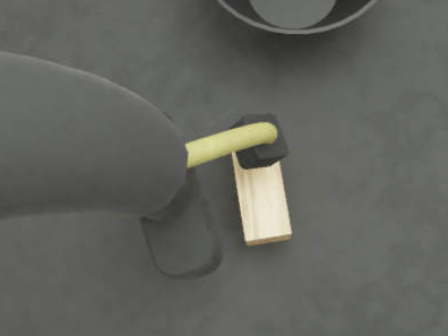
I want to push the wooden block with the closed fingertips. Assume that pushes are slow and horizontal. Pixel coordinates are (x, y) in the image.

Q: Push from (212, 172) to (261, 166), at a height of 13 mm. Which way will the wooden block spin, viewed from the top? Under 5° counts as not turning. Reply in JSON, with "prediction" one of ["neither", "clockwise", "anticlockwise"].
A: {"prediction": "clockwise"}

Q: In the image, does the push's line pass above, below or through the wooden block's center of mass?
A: Above it

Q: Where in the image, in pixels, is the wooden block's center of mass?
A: (259, 186)

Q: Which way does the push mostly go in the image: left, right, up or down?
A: right
